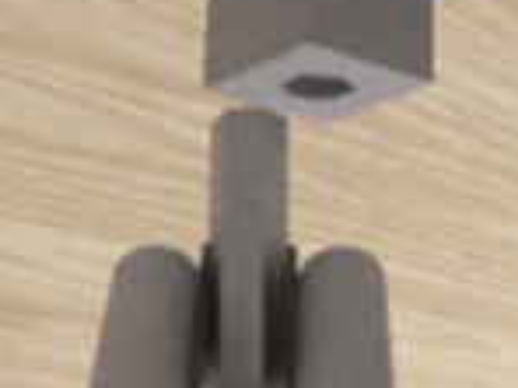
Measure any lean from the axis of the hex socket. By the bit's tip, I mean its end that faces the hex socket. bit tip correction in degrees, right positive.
1.7
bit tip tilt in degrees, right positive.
-1.7
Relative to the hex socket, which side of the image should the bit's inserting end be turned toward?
Right
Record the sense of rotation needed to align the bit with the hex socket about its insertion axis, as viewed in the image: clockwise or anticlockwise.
clockwise
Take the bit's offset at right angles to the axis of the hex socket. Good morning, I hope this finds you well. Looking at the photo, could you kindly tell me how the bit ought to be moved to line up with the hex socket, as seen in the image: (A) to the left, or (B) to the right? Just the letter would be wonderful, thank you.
B
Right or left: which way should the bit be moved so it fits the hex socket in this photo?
right
